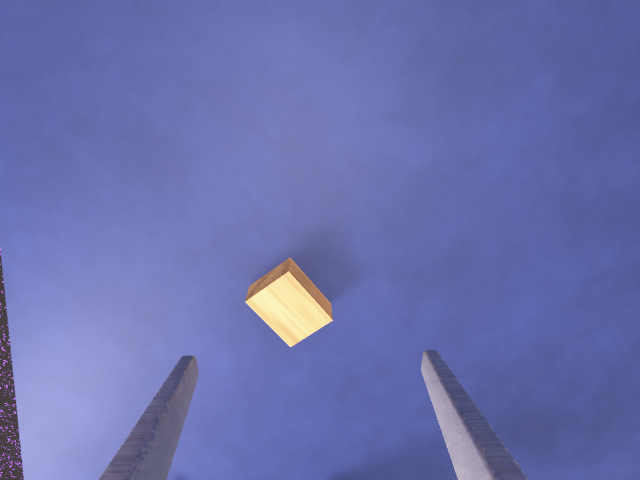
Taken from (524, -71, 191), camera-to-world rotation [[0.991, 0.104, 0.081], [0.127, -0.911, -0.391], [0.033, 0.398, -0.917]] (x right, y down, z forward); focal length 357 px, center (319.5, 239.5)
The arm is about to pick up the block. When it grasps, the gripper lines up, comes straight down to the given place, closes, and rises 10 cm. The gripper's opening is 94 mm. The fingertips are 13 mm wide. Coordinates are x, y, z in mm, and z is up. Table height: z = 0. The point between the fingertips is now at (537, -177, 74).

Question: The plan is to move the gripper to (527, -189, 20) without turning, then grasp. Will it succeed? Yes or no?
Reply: No
